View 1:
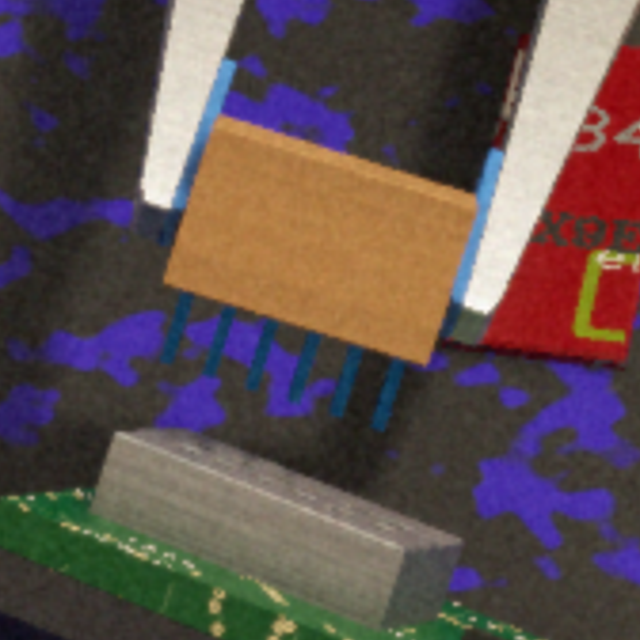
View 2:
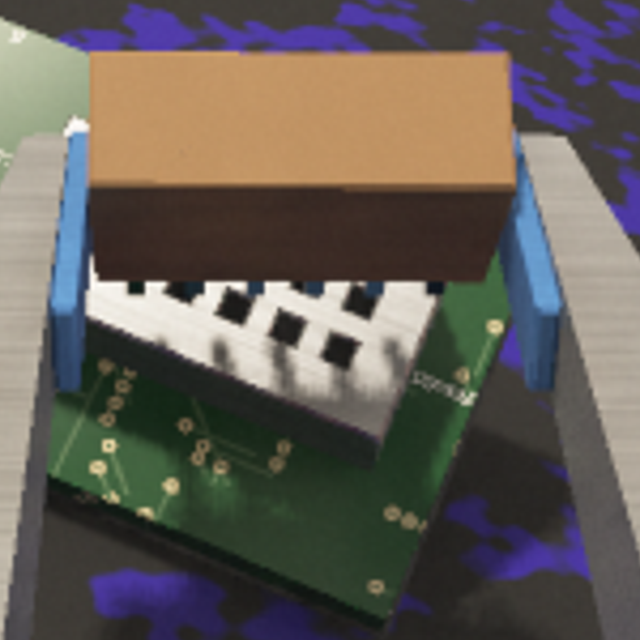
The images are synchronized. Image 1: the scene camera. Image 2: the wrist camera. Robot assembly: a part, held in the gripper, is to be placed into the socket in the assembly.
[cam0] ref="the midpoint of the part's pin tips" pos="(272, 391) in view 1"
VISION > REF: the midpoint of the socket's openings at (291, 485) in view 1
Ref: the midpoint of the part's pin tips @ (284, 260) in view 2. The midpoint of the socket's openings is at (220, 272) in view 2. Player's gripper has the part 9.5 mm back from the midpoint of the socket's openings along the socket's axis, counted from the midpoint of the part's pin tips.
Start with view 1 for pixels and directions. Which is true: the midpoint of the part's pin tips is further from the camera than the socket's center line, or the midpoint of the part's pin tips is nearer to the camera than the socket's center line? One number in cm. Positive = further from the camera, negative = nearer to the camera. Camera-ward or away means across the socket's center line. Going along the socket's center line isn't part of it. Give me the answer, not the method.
0.2
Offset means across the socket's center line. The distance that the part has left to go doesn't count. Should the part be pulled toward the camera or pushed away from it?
pulled
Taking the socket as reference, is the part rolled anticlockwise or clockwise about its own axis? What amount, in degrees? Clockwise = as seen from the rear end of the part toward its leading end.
anticlockwise, 24°
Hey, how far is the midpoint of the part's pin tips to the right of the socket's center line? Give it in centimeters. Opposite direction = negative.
-0.5
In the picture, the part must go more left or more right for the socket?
More right
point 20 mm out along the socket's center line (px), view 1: (344, 323)
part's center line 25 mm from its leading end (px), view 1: (338, 188)
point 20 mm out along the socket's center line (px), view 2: (223, 186)
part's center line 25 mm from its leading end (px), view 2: (298, 137)
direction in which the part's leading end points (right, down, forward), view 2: [-0.01, 0.40, 0.92]
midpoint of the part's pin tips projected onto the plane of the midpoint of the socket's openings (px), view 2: (279, 298)
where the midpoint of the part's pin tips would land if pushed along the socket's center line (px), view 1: (247, 467)
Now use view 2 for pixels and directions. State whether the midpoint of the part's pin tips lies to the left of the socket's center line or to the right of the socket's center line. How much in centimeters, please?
right, 0.5 cm
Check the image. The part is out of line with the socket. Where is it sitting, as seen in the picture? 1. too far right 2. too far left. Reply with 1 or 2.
1
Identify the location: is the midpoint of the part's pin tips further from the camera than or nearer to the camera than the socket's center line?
nearer
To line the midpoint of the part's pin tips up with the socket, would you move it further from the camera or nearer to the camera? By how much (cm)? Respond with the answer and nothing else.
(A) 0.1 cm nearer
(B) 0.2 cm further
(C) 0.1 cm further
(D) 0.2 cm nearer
B
